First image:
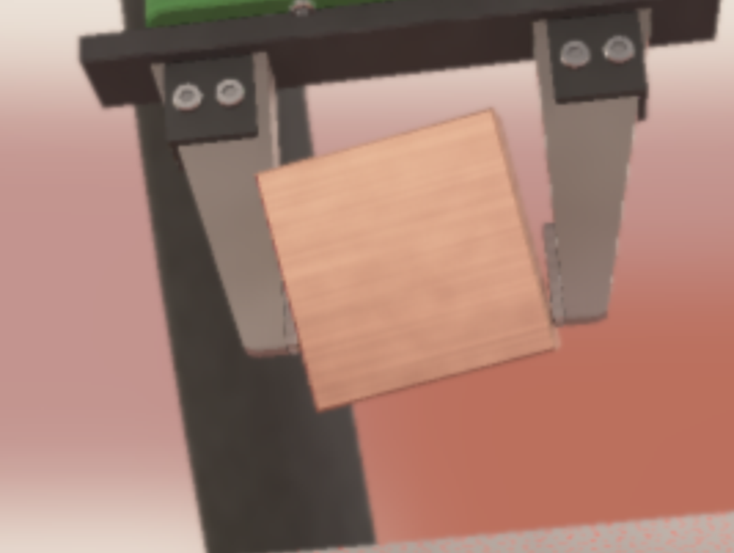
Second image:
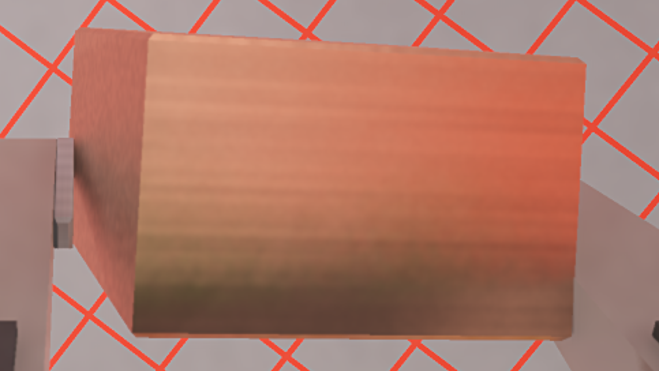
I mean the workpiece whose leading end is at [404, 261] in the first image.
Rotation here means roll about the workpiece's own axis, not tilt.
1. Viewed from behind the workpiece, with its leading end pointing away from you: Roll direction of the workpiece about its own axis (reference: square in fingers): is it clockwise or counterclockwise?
Clockwise
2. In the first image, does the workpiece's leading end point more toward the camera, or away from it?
Toward
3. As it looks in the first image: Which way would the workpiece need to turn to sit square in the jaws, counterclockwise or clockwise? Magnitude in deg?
9 deg clockwise
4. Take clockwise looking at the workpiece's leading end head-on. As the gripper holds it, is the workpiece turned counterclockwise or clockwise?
Counterclockwise
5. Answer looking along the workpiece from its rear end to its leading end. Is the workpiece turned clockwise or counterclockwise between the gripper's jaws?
Clockwise
